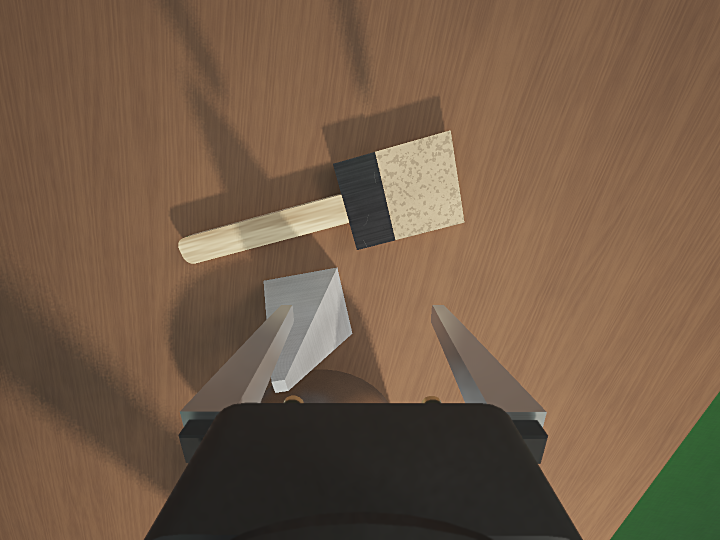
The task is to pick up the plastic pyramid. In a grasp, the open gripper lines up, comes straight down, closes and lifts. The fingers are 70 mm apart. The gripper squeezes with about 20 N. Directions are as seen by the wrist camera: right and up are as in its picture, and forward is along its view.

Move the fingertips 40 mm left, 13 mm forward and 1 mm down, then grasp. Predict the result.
The fingers miss it, and close on air.
